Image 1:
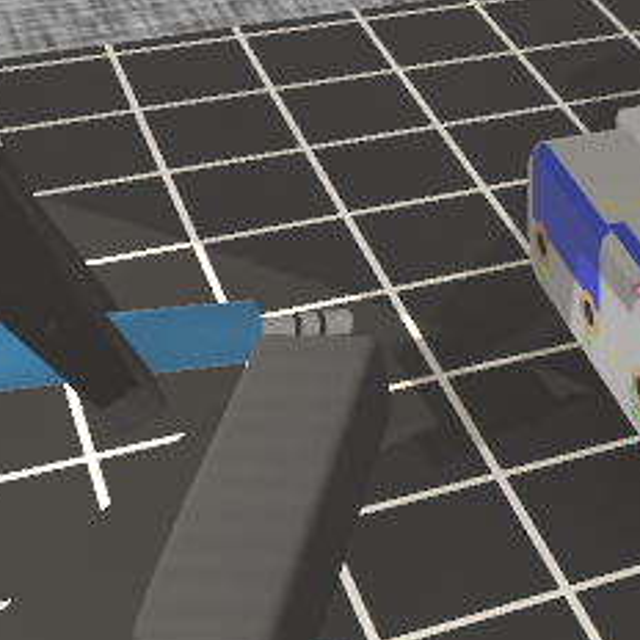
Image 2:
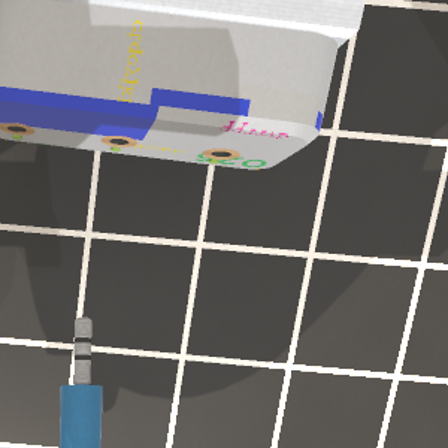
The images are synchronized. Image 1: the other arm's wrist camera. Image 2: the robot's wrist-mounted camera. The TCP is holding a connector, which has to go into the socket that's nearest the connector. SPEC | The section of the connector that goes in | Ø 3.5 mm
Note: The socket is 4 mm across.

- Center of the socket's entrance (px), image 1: [588, 312]
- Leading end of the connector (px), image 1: [350, 320]
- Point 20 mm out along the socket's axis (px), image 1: [461, 339]
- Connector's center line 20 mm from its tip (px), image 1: [210, 335]
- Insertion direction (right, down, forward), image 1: [0.90, -0.19, 0.39]
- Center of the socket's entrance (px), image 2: [119, 141]
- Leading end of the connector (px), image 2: [83, 318]
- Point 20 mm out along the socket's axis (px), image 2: [104, 244]
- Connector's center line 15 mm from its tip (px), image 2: [81, 390]
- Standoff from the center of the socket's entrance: 35.5 mm
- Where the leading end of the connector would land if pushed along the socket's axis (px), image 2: [109, 131]
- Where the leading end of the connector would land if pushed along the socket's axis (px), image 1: [583, 274]
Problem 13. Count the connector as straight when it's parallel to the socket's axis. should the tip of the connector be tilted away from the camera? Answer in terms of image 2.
no
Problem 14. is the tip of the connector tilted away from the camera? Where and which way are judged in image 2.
yes
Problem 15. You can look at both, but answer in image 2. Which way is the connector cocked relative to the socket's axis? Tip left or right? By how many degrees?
Left, 6.7 deg
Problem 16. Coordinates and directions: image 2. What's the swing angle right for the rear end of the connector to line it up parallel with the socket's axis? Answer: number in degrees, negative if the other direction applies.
-6.7
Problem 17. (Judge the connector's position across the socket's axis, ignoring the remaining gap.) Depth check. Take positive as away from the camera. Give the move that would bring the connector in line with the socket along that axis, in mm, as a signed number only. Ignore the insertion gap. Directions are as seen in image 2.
+5.6
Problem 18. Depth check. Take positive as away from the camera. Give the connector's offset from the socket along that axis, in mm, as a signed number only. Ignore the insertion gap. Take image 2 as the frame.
-5.6
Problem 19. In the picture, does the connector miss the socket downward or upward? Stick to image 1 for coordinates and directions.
It misses upward in the picture.
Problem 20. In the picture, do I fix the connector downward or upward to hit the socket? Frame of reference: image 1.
Fix it downward in the picture.
